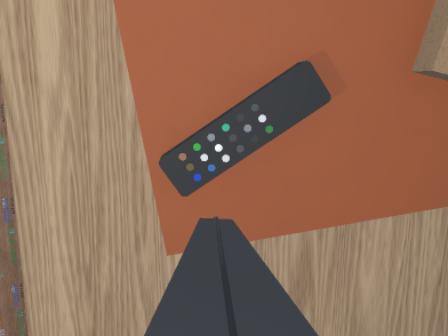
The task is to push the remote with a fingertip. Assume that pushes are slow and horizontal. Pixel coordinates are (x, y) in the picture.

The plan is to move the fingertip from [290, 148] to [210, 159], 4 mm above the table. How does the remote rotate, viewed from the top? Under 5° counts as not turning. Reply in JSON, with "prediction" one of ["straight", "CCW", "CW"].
{"prediction": "CW"}
